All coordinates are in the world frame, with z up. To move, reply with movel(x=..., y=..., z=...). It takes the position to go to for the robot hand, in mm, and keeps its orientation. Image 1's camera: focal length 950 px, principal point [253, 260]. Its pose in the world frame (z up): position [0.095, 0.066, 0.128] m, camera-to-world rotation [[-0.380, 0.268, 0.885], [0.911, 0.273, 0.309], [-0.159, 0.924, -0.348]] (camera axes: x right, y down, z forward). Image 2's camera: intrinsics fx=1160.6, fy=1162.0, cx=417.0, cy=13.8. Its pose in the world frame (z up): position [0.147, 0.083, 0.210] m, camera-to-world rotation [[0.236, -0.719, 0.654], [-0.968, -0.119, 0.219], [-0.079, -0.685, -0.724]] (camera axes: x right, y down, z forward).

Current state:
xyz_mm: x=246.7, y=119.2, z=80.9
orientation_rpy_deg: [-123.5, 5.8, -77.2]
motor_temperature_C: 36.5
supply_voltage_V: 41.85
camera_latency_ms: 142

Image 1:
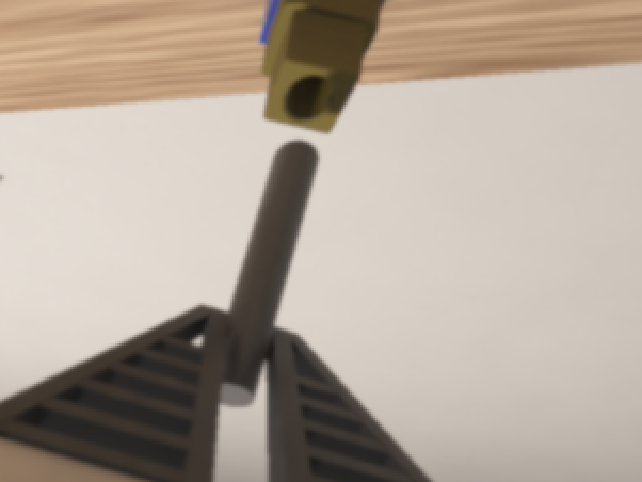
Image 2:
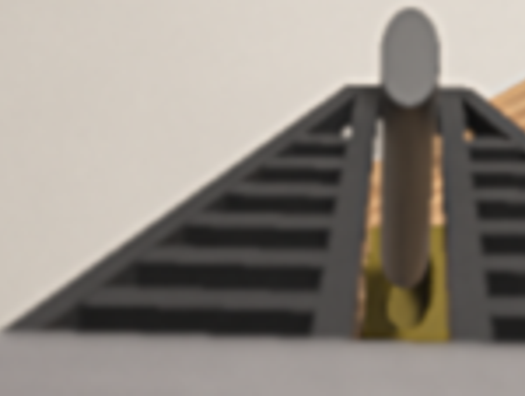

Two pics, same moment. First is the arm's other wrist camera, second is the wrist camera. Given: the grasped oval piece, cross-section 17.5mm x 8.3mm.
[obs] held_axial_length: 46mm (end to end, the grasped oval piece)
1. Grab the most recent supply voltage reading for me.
41.85 V

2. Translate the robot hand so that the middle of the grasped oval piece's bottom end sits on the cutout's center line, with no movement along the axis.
movel(x=247.1, y=120.0, z=80.9)

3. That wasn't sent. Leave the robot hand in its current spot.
movel(x=246.7, y=119.2, z=80.9)
